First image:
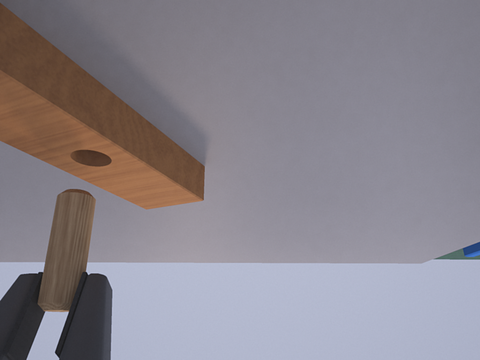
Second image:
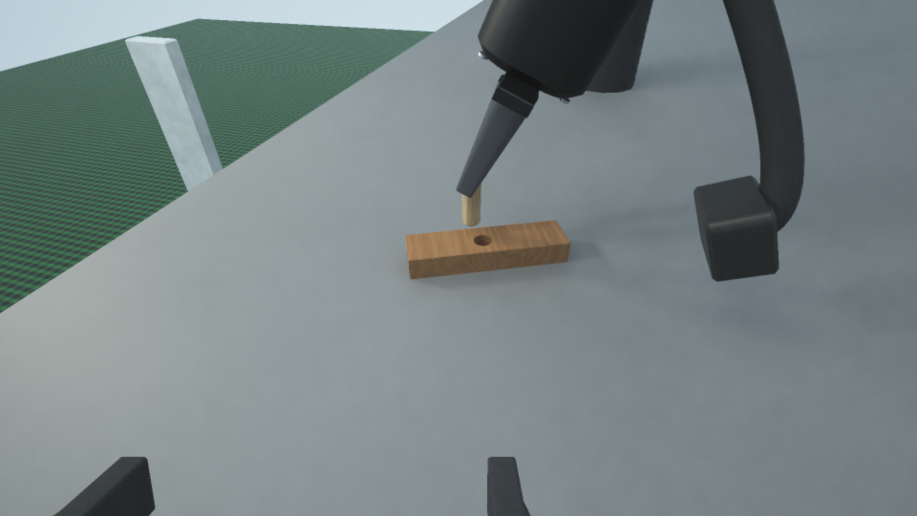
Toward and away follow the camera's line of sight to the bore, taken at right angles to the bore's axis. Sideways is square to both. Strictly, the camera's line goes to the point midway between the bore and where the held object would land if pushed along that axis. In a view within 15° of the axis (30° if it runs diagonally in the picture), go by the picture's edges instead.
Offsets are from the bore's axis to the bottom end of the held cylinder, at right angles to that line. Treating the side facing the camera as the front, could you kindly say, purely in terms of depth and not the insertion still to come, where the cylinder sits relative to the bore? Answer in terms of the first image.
Behind it

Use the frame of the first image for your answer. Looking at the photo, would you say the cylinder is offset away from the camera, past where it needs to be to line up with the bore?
Yes

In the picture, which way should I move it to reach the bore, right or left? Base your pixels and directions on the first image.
right

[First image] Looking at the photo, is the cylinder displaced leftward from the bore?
Yes
